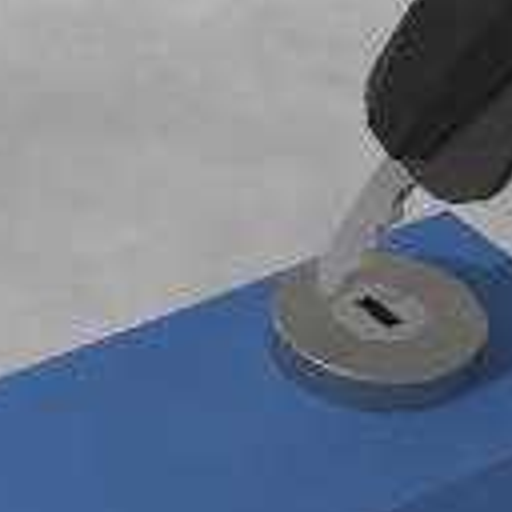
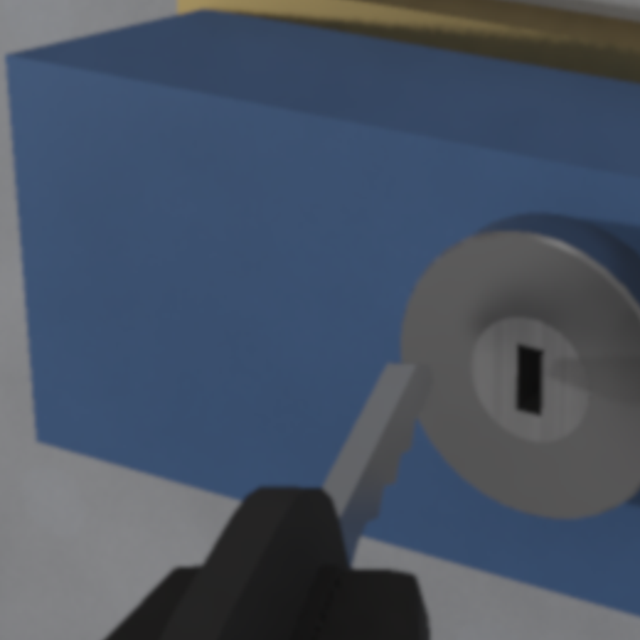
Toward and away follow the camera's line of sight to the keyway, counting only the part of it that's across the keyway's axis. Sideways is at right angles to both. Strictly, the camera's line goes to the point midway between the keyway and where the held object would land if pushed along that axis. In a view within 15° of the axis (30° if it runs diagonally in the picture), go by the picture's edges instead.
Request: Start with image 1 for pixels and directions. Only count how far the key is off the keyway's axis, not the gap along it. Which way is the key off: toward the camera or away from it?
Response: Toward the camera, 5.1 mm.
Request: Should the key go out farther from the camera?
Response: Yes
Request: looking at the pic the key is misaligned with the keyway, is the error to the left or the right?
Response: to the left
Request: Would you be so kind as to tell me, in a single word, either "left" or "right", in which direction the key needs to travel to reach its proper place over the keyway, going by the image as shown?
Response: right
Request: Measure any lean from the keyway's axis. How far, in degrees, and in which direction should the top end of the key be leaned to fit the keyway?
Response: 21.1° to the left
